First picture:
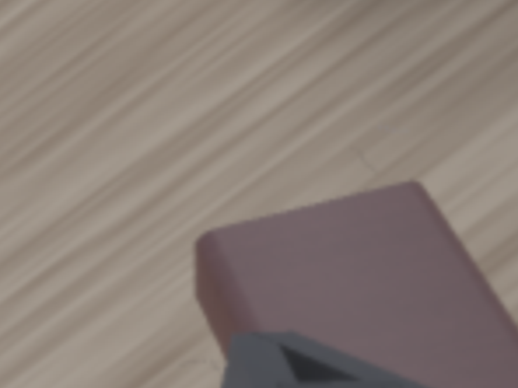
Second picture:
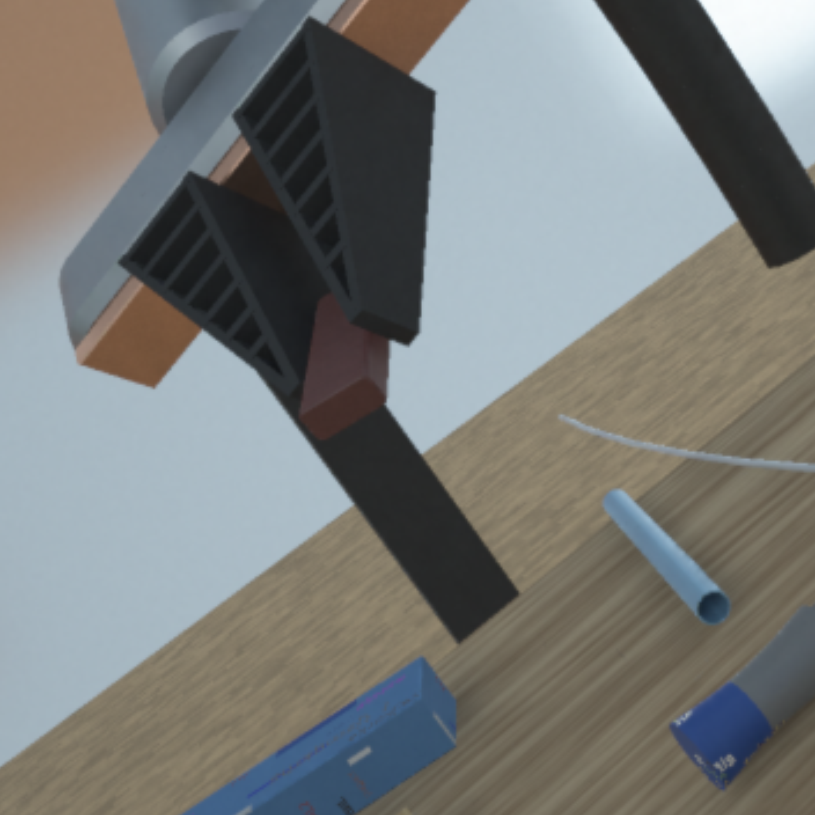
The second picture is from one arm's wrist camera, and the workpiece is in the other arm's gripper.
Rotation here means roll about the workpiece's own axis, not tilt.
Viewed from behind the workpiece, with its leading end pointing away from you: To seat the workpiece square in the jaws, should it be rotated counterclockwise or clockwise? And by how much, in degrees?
17.8° clockwise
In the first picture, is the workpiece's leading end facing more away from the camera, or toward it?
away
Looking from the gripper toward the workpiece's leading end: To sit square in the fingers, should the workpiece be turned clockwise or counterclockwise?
clockwise
